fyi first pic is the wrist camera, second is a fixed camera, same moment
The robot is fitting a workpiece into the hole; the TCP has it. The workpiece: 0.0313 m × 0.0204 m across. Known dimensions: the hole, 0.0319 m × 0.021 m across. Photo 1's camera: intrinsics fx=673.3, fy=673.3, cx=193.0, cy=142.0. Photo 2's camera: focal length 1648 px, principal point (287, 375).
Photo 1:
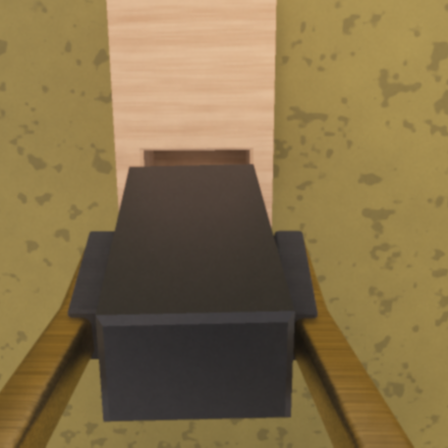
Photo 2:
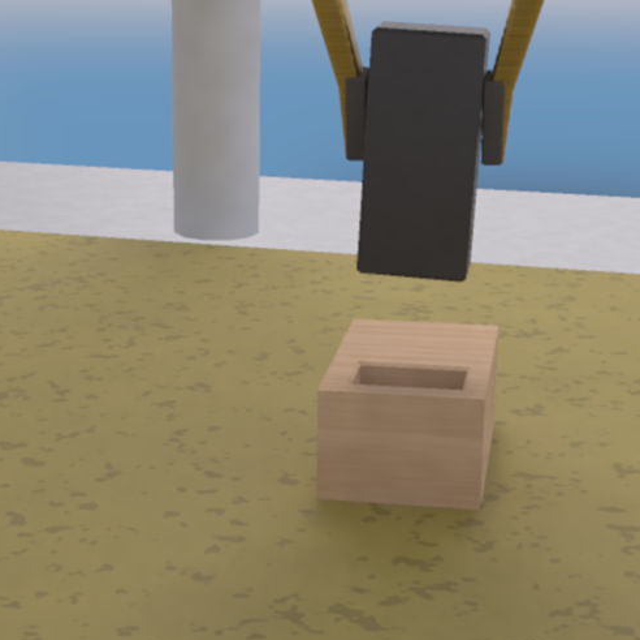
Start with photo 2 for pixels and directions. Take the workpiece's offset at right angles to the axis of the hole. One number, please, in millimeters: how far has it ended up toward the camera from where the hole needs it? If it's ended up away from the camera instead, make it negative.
-7.2 mm

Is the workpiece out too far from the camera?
Yes

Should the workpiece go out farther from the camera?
No

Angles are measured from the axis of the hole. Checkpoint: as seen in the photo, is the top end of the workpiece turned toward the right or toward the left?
right

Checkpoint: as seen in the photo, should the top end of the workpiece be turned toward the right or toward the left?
left
